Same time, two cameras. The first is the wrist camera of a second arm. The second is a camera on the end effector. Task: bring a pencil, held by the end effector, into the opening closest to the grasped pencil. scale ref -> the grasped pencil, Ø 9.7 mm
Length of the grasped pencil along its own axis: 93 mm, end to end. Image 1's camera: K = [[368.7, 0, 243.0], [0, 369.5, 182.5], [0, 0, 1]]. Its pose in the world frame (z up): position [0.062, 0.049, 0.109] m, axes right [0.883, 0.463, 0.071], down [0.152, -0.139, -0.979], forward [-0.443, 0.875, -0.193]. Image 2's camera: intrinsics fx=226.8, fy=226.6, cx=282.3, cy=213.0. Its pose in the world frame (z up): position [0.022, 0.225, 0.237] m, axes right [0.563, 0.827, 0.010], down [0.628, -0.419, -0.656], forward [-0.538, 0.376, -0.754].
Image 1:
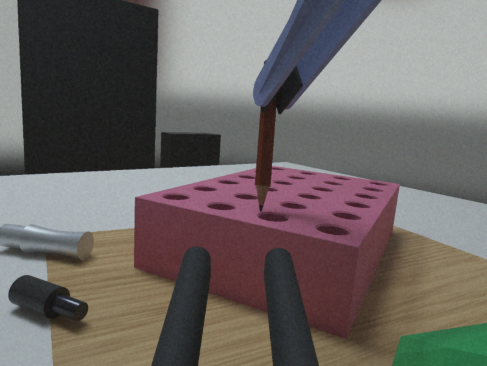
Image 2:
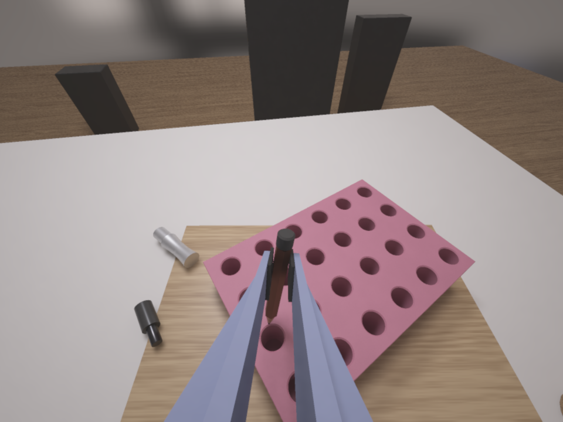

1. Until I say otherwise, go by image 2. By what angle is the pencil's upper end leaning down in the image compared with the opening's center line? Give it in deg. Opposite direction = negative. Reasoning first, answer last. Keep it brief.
Lower end at (268, 323)
50 mm back along its center line: (276, 283)
If it were straight, that would be at (265, 299)
The difference has a component of 17.4 px up in the image
At about 1.58 px/mm, that's 17.4 / 1.58 = 11.0 mm
Its upper end leans asin(11.0 / 50) = 13° that way, so its lower end points down in the image
Answer: -13

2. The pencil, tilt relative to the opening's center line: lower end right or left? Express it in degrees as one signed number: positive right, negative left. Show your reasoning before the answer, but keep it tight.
Lower end at (268, 323)
50 mm back along its center line: (276, 283)
If it were straight, that would be at (265, 299)
The difference has a component of 10.3 px right
At about 1.61 px/mm, that's 10.3 / 1.61 = 6.4 mm
Its upper end leans asin(6.4 / 50) = 7° that way, so its lower end points left
Answer: -7

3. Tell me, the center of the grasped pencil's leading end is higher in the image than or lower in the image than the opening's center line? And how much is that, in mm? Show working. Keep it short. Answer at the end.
Lower end at (268, 323), opening at (272, 337)
Gap along the axis ≈ 0.7 mm
Pushed straight in, it lands at (268, 324)
Its miss has a component of 13.4 px up in the image
Scale that way ≈ 1.44 px/mm
Offset = 13.4 / 1.44 = 9.3 mm
Answer: higher, 9.3 mm
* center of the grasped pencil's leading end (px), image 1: (260, 211)
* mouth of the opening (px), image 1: (273, 216)
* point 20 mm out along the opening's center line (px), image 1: (276, 183)
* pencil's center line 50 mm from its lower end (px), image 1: (266, 129)
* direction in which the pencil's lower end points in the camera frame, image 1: [-0.08, 0.99, -0.06]
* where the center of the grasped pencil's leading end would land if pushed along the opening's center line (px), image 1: (260, 212)
